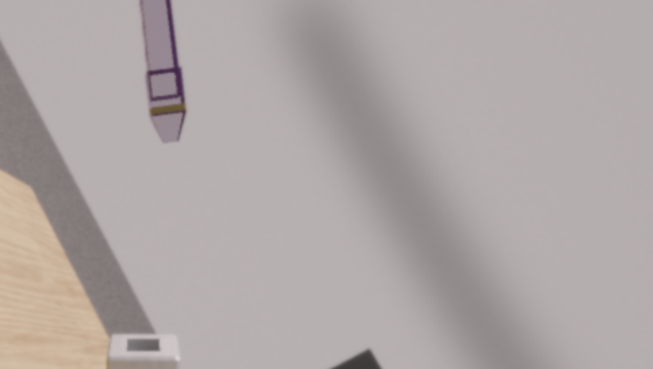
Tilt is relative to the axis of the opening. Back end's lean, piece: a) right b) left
b

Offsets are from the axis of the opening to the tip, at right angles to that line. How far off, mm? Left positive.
-3 mm

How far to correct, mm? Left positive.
3 mm

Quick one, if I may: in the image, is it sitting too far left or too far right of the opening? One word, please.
right
